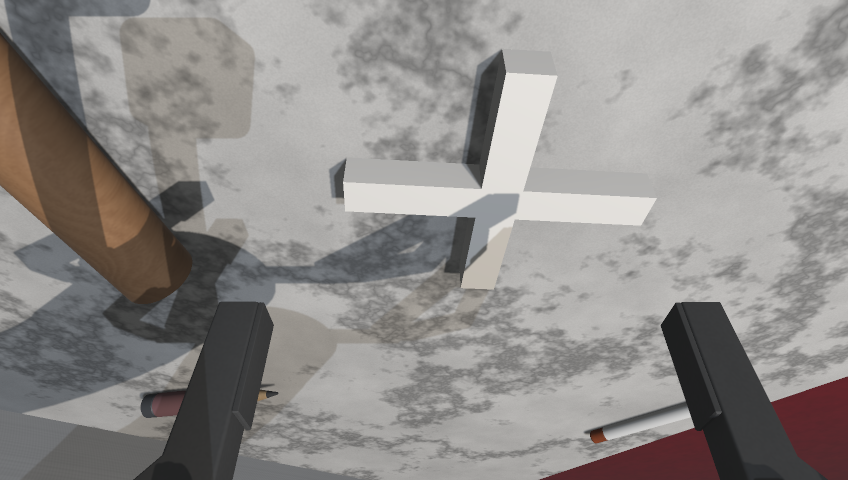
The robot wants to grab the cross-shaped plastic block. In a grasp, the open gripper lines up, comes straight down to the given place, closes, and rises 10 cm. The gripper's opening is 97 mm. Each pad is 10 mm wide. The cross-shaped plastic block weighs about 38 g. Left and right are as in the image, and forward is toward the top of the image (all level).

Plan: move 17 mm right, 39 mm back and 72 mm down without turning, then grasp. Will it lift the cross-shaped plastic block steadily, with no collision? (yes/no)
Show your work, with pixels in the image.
Open fingertips: (372, 208) and (620, 208)
Their height above the table: 7 mm
Way in: a finger hits the cross-shaped plastic block at (630, 209).
Answer: no
